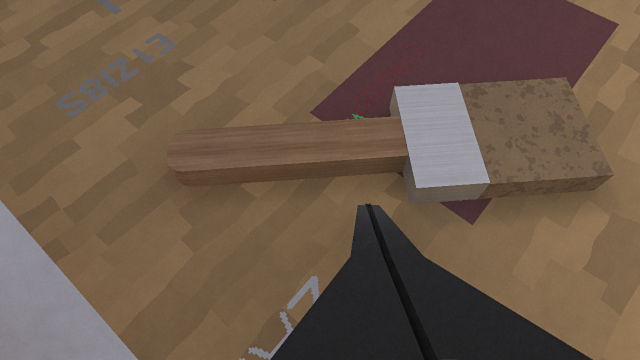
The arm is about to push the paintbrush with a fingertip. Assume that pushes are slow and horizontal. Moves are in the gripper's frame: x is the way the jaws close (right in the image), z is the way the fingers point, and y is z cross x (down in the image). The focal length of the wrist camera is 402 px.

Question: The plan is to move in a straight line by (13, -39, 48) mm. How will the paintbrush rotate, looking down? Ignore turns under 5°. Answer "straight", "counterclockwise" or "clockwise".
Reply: clockwise

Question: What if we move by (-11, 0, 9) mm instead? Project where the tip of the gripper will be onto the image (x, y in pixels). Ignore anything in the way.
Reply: (335, 204)

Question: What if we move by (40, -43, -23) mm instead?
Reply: (537, 104)
